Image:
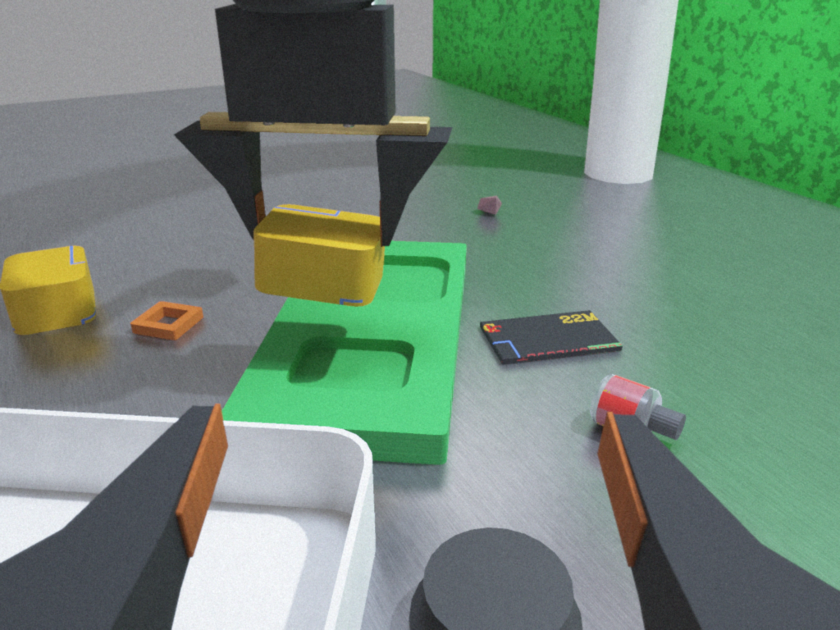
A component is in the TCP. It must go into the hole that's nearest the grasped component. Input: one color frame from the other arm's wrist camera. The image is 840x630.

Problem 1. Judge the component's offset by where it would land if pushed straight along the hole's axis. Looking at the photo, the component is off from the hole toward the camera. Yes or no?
No

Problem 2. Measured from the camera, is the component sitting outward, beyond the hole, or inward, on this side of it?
Outward

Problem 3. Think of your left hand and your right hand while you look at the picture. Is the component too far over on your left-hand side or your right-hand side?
It's too far over on the left-hand side.

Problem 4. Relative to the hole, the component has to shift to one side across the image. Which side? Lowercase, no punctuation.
right

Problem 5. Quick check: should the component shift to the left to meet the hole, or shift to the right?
It should shift to the right.

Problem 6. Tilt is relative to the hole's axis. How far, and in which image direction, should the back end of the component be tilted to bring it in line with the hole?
5.7° to the left

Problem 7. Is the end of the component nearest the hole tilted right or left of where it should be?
left

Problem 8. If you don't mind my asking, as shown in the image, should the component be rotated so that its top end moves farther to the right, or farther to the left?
Its top end should move 5.7° farther to the left.
